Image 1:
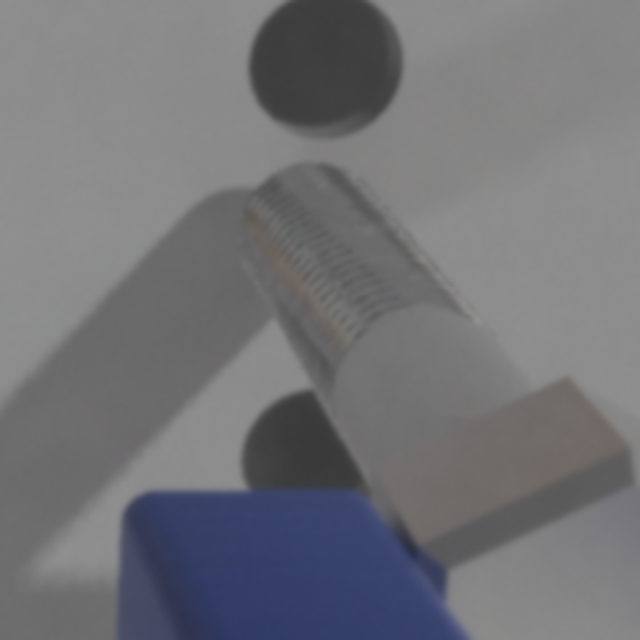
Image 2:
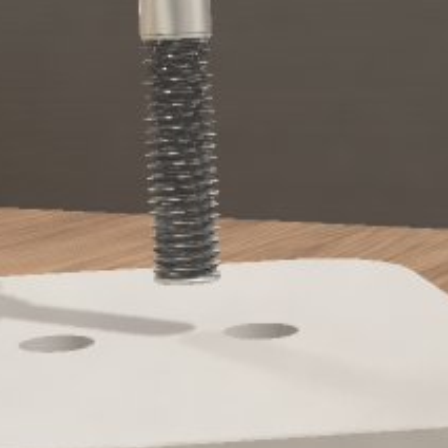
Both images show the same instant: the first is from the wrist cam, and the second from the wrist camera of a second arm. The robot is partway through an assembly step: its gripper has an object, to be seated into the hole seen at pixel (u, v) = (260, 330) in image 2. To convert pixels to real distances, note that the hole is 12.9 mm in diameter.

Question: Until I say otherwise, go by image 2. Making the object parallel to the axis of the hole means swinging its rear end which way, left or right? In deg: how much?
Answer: right, 1°

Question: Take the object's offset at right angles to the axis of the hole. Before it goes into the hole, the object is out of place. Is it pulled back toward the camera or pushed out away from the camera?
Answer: Pushed out

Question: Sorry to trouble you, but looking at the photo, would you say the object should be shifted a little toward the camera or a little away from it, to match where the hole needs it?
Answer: toward

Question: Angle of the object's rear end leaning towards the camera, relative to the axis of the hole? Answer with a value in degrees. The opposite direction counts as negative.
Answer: -2
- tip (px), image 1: (310, 230)
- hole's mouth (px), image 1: (325, 64)
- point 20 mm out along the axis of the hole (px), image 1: (387, 115)
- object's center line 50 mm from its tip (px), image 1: (464, 453)
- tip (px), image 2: (187, 280)
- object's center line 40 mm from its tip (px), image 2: (176, 36)
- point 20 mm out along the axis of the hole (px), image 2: (257, 212)
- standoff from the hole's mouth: 0.88 cm
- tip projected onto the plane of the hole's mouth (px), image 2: (189, 331)
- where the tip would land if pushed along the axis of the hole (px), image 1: (286, 203)
